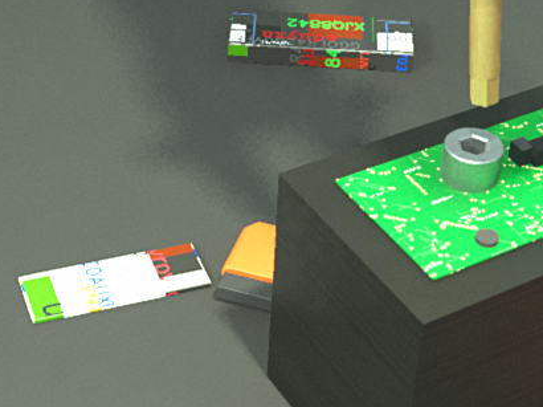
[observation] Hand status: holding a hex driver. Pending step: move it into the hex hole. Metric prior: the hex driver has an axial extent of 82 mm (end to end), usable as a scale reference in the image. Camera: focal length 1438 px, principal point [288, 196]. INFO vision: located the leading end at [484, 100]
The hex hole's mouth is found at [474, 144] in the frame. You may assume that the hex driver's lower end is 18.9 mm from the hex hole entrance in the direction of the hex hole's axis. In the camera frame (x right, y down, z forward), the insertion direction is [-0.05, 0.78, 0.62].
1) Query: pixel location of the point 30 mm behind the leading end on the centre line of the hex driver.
[485, 13]
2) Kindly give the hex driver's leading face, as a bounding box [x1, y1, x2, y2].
[472, 94, 496, 106]
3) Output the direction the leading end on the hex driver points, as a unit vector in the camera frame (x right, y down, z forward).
[0.06, 0.84, 0.54]
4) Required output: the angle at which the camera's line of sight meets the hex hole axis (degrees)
54 degrees
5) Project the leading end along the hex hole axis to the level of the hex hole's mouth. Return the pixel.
[476, 149]
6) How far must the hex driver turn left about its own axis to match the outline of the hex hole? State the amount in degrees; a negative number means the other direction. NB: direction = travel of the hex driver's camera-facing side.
0
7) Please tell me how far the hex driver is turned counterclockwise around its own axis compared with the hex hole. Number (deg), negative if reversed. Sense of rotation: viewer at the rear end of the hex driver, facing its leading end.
0
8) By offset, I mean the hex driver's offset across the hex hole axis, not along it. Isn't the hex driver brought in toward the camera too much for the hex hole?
Yes
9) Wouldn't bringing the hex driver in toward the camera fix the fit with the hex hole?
No
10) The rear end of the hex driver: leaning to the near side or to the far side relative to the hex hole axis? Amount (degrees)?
Far side, 5 degrees
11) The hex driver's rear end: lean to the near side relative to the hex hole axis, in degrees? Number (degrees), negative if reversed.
-5
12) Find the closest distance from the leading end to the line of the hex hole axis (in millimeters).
2.7 mm
